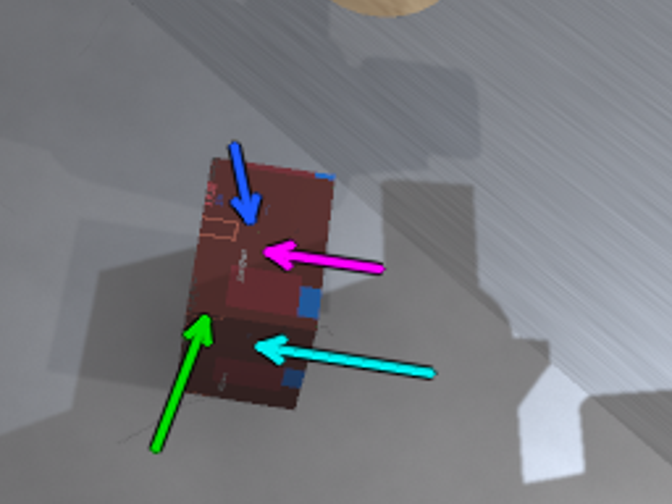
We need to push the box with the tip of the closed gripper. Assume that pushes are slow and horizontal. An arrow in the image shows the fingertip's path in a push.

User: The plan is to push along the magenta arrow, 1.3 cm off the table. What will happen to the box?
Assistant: It slides, and turns counterclockwise by about 25° (seen from above).
